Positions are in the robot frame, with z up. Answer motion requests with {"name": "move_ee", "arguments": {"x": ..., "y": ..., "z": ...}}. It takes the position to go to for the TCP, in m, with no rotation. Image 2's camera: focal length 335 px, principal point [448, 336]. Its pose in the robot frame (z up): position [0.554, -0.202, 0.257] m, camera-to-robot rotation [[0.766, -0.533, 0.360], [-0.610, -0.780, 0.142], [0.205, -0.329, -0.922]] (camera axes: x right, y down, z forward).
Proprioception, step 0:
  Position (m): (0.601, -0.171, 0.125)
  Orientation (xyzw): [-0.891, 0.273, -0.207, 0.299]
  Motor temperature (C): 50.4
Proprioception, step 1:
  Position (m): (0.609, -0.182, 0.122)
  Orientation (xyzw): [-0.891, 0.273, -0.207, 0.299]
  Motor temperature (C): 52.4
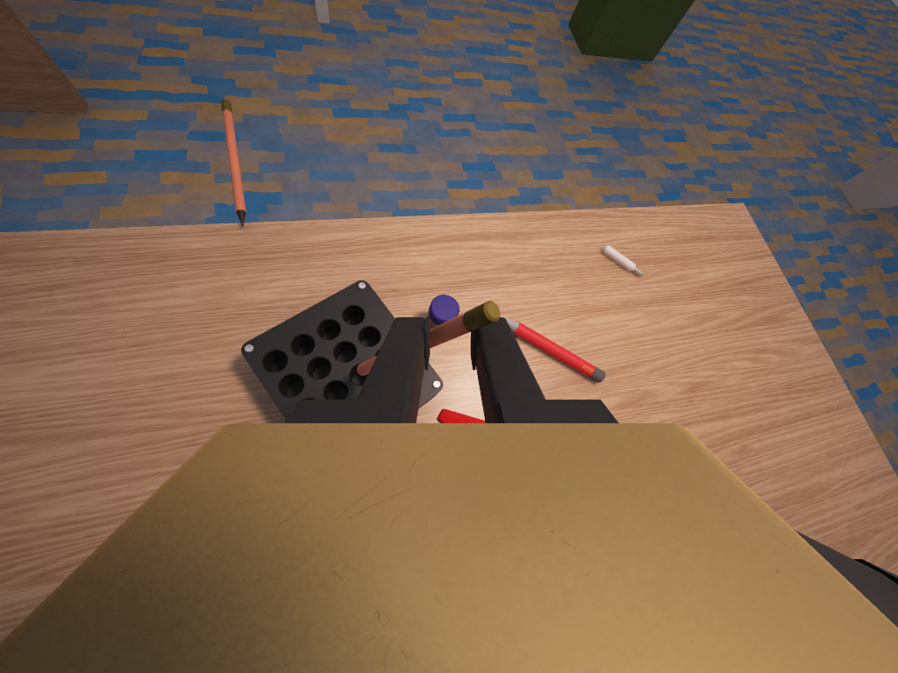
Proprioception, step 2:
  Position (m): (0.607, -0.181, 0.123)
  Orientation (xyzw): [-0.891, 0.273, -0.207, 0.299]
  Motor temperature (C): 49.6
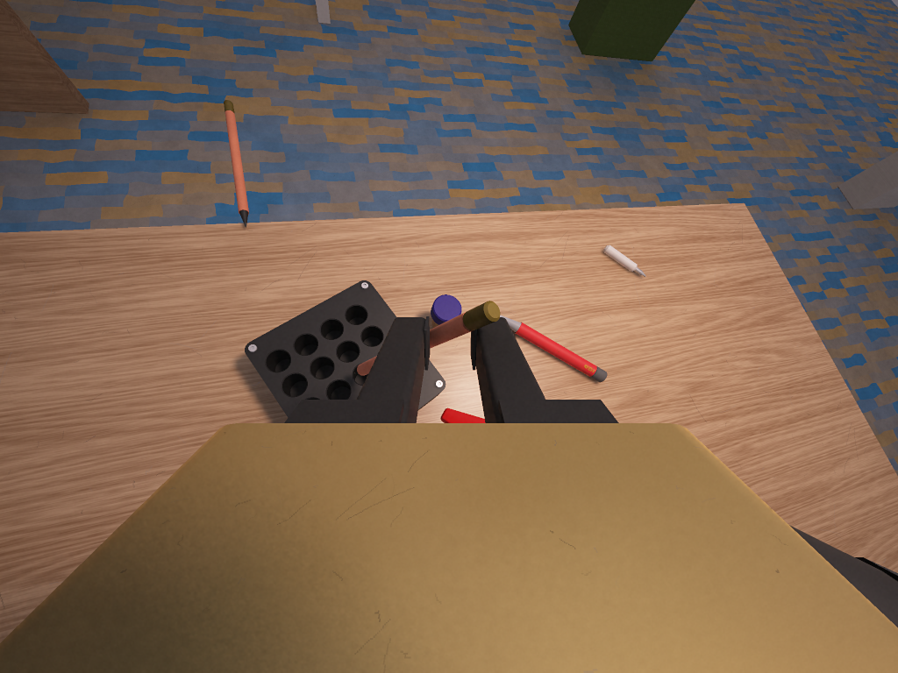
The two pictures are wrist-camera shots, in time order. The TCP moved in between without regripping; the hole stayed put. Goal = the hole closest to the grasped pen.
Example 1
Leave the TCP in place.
{"name": "move_ee", "arguments": {"x": 0.607, "y": -0.181, "z": 0.123}}

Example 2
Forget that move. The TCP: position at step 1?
(0.609, -0.182, 0.122)
